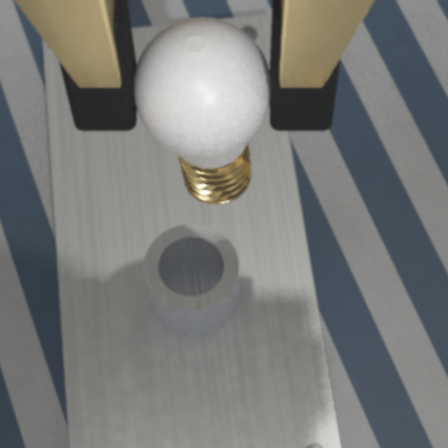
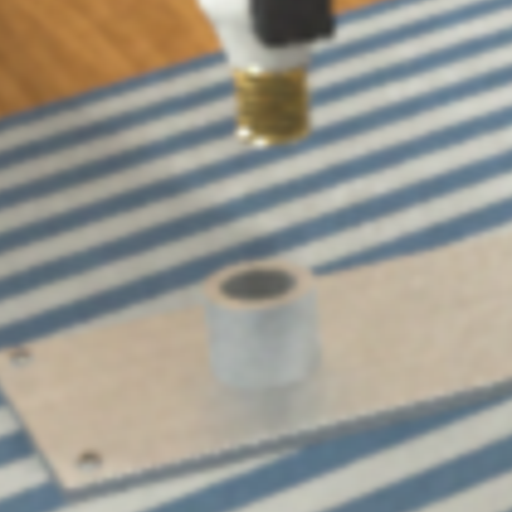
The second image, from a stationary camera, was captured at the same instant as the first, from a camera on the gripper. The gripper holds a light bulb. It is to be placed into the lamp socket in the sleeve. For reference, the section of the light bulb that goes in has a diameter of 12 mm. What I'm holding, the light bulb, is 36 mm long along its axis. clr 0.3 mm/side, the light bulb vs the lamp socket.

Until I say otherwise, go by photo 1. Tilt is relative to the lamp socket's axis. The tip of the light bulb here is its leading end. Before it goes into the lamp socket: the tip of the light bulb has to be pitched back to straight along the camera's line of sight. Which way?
Away from the lens

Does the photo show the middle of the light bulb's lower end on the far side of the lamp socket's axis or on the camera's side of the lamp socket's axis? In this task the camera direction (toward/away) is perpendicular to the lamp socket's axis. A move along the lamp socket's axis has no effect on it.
Far side

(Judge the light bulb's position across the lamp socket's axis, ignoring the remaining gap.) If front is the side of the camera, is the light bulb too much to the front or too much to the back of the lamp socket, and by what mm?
Too much to the back, 3.7 mm.
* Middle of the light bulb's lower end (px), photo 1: (218, 176)
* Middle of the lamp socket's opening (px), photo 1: (191, 266)
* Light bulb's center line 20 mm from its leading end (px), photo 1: (206, 108)
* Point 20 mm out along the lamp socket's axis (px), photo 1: (186, 218)
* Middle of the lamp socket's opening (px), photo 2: (258, 284)
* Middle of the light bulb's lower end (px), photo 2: (274, 134)
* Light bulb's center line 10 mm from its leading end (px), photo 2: (270, 73)
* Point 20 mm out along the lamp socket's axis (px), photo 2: (246, 171)
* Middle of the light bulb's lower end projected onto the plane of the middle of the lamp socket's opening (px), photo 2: (290, 294)
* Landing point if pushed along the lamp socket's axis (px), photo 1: (220, 247)

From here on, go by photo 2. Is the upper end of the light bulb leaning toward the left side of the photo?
No

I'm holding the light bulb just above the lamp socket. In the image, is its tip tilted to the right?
No

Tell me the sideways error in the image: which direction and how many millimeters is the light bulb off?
Right, 5.0 mm

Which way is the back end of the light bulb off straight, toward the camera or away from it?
Away from the camera, by 5°.

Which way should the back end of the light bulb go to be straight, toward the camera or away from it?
Toward the camera, by 5°.
